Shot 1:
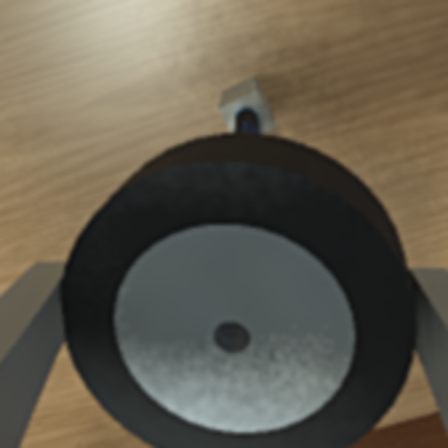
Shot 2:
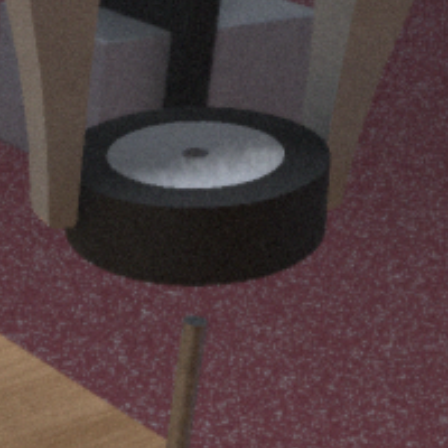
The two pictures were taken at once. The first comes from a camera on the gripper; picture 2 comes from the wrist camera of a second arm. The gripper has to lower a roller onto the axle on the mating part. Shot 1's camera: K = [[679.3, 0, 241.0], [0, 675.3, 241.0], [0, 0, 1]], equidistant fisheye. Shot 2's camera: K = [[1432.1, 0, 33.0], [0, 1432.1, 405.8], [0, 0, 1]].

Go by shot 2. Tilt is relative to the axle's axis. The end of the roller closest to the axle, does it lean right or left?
It leans right.
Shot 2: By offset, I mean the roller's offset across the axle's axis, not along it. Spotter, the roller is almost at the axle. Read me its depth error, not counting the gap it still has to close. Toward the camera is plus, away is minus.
-4.2 mm
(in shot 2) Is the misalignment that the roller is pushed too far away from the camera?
Yes
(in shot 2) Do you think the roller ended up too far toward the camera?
No
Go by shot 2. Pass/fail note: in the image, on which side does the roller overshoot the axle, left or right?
Left
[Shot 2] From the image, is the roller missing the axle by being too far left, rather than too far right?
Yes
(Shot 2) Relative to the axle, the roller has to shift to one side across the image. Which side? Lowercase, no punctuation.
right
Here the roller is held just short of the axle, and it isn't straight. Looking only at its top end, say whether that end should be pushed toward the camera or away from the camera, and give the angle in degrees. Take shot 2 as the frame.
Away from the camera, 4°
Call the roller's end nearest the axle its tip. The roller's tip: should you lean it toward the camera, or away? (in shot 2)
toward
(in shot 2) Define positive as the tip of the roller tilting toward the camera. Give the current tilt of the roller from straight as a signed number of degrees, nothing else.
-4
